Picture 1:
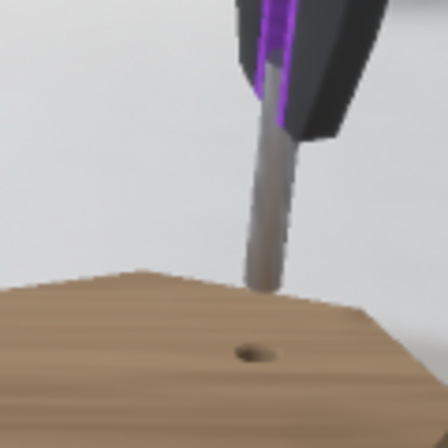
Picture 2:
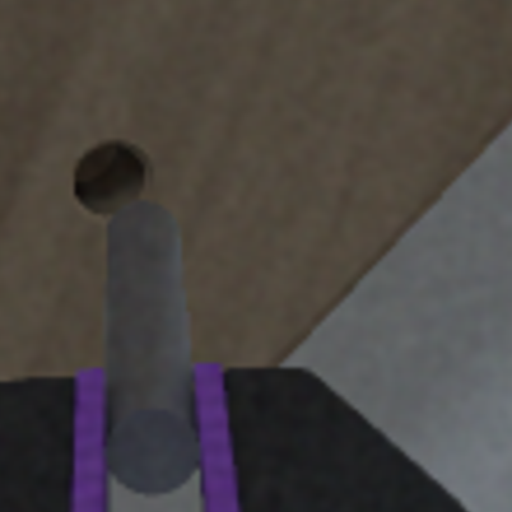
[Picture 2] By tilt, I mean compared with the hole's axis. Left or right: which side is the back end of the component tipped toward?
Left

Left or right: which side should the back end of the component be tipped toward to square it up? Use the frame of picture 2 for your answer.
Right
